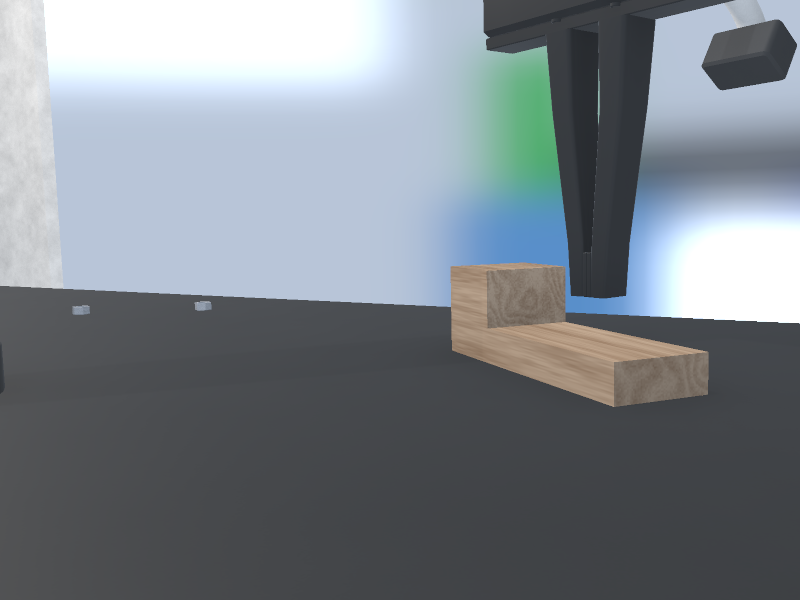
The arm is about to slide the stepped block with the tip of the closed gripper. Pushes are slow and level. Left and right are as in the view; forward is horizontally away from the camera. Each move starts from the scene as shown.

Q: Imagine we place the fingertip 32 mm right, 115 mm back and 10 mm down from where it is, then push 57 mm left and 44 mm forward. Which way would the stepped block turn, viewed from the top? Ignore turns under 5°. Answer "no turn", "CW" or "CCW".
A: CW

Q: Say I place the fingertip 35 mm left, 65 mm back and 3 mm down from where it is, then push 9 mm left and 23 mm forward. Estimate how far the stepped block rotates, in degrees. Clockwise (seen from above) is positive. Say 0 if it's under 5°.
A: 0

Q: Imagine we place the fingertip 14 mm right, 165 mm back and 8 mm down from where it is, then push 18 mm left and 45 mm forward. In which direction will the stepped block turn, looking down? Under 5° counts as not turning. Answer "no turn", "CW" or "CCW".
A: no turn

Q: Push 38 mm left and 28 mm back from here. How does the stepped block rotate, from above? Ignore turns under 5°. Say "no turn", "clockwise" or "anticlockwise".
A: anticlockwise

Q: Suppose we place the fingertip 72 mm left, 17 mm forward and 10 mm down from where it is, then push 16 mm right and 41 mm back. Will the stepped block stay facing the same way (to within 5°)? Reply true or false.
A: true

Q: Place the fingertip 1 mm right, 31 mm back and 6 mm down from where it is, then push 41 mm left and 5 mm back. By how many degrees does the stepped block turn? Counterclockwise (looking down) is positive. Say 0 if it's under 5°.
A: 20

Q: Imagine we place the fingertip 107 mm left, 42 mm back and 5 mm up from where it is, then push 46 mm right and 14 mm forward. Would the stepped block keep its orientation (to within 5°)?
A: No.

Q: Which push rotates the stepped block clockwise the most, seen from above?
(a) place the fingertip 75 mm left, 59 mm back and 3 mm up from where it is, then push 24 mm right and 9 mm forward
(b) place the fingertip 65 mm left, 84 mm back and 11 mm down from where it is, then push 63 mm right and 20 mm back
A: (a)

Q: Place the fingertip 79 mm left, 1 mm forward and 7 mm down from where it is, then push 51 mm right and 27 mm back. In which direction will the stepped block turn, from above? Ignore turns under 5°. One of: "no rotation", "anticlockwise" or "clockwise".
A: clockwise

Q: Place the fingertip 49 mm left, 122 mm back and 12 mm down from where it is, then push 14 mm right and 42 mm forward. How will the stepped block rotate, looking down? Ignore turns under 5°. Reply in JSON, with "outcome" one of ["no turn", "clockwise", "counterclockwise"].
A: {"outcome": "counterclockwise"}

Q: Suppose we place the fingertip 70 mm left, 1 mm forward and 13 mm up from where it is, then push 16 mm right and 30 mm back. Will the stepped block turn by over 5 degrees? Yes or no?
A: No

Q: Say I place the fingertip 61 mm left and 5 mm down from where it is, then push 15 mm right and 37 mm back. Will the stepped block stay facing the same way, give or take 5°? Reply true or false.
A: true
